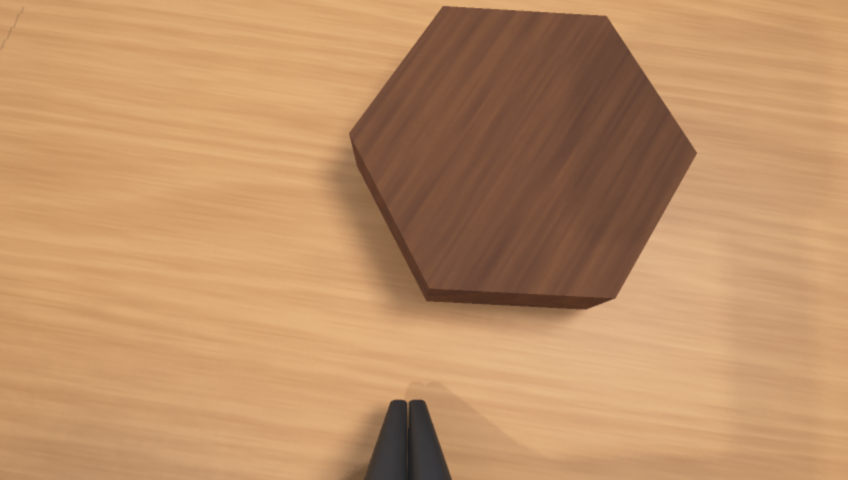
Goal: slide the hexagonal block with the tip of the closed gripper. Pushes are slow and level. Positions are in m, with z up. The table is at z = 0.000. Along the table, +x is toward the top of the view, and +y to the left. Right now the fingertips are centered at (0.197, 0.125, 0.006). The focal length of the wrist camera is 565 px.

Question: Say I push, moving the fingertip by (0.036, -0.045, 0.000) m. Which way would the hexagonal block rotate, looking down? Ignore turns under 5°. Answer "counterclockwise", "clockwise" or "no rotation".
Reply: counterclockwise

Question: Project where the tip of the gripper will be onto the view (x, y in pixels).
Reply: (596, 258)

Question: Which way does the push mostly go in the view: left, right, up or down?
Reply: right

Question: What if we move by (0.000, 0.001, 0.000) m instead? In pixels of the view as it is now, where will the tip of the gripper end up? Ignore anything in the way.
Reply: (405, 415)
